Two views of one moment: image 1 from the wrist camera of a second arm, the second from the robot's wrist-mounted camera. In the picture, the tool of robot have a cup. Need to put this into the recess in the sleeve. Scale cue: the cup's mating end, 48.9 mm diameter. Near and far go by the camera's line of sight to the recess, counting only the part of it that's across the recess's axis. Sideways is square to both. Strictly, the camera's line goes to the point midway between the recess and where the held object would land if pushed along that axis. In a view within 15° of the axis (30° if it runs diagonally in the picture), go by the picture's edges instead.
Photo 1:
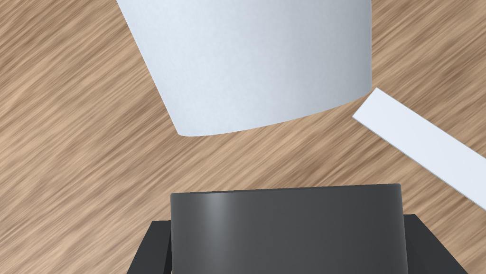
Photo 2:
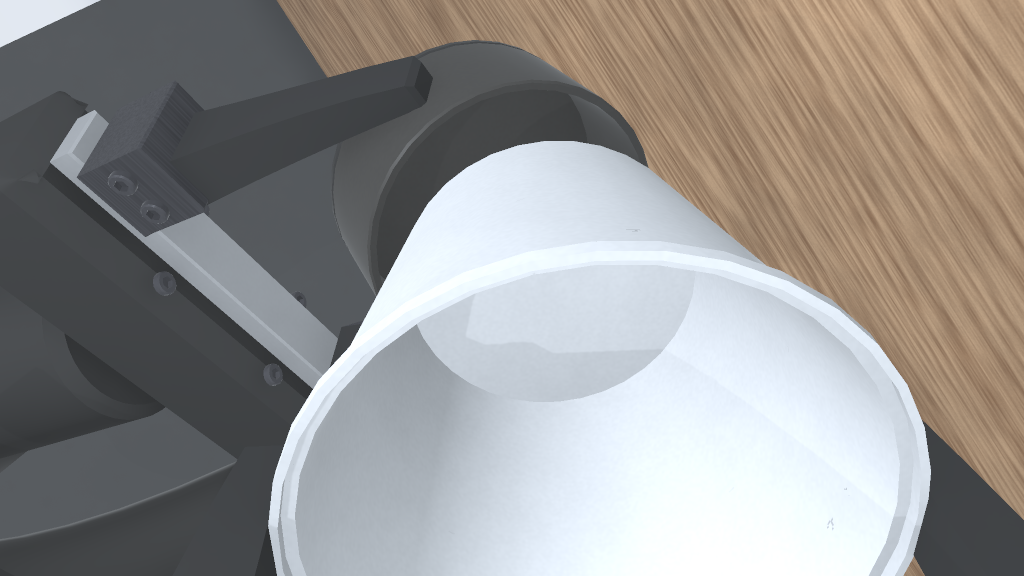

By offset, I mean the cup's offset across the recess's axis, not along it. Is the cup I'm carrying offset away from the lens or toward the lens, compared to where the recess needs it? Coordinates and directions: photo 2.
It's offset toward the lens.
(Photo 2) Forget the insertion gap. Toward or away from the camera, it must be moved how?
Away from the camera
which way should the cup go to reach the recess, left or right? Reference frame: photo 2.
right
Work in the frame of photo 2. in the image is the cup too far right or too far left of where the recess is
too far left
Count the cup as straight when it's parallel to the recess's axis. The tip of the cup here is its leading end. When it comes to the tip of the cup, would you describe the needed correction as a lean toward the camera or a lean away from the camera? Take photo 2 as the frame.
Toward
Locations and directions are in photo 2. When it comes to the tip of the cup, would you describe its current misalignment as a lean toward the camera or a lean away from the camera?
Away
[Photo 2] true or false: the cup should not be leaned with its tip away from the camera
true
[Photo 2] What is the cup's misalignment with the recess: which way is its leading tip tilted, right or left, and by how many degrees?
Right, 15 degrees
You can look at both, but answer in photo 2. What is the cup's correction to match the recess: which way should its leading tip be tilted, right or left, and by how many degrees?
Left, 15 degrees
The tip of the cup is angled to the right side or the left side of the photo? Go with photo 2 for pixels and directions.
It is angled to the right side.
